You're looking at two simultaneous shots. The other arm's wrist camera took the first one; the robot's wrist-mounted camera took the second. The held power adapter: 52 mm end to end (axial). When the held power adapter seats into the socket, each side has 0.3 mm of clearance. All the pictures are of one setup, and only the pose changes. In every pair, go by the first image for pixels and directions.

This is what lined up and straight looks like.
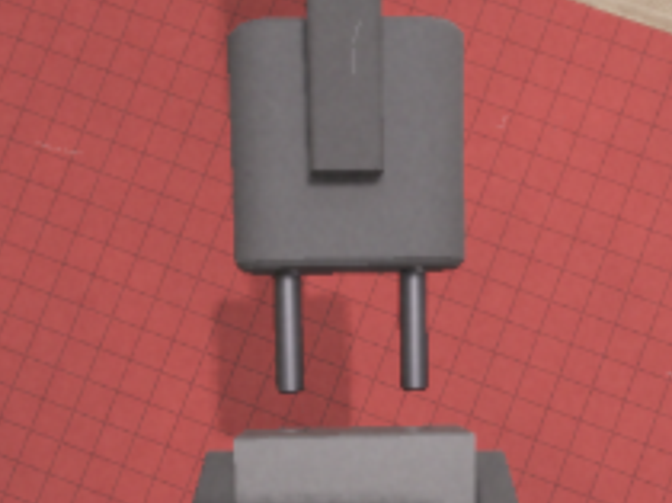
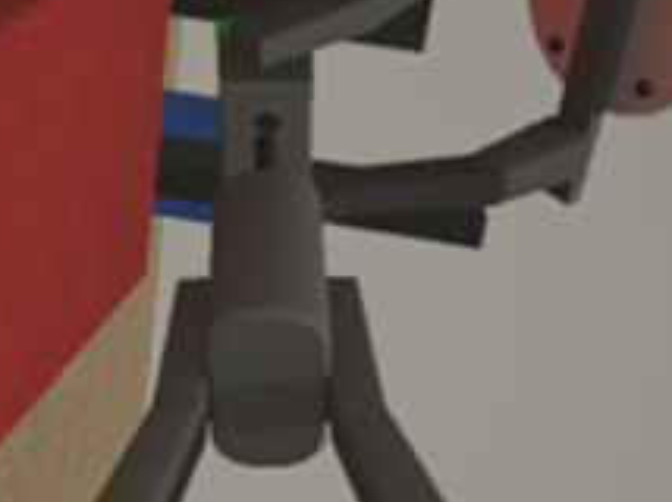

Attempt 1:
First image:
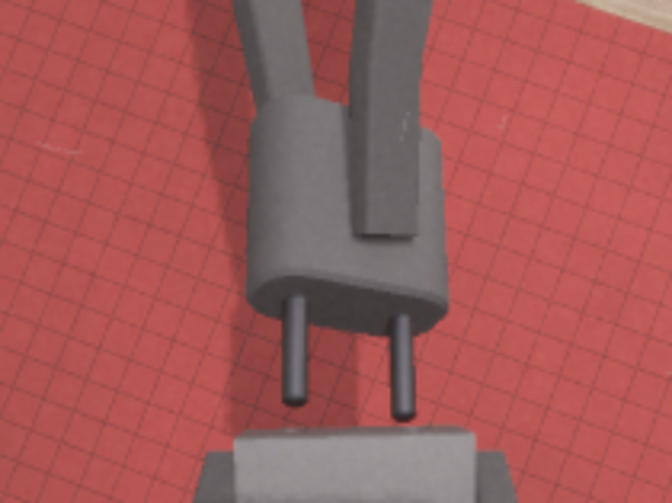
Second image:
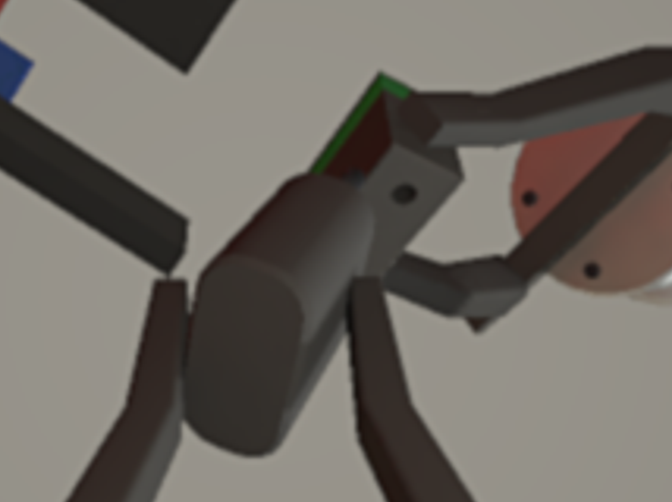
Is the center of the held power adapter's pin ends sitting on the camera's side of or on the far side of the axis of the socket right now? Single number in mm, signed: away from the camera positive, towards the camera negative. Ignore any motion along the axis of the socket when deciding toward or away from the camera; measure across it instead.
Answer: 7.4

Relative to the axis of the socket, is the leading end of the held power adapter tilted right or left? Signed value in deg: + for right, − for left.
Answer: 0

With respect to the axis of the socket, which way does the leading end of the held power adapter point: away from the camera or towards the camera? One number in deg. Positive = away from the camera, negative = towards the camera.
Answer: -25

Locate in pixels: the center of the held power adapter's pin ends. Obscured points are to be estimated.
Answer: (350, 411)

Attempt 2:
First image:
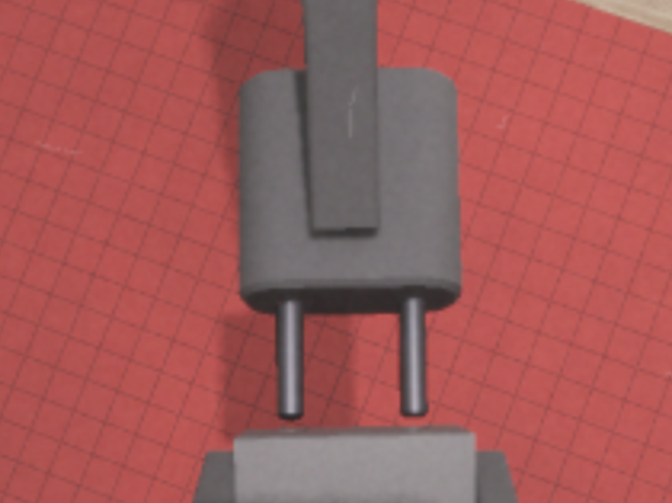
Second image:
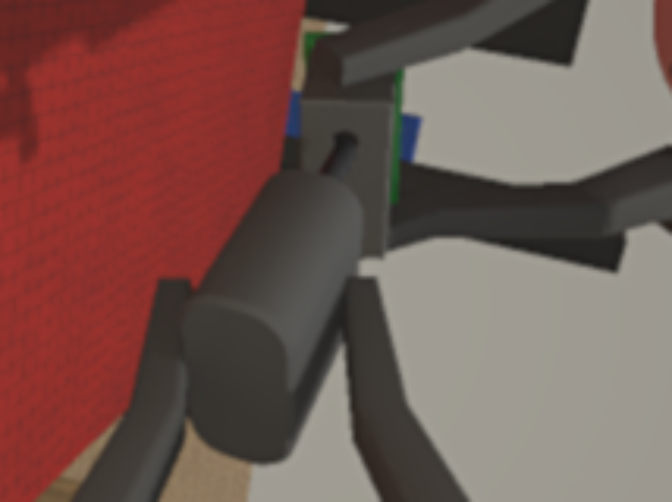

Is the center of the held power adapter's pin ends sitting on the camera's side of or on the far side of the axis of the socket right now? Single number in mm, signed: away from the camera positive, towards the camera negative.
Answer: 0.0

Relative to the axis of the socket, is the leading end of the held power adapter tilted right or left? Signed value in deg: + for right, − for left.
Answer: 0

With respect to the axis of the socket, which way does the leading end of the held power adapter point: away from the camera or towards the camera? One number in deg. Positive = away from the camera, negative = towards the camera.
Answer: -13

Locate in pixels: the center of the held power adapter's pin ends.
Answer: (352, 417)
